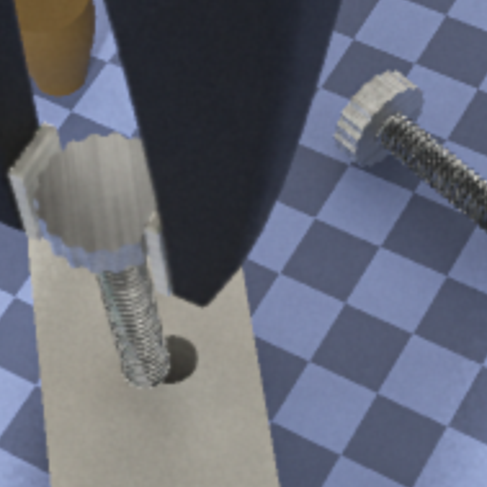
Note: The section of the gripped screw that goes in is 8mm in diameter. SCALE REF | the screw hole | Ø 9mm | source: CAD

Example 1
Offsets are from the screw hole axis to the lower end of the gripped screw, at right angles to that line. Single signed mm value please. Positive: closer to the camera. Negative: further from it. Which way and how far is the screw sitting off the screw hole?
1.4
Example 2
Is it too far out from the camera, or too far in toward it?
Too far in toward the camera, 1.4 mm.
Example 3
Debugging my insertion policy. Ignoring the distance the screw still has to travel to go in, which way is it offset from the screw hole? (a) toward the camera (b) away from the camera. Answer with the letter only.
a
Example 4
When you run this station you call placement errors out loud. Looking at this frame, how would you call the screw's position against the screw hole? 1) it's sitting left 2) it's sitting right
1
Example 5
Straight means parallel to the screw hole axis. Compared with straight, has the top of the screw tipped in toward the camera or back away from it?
It has tipped 3 degrees in toward the camera.
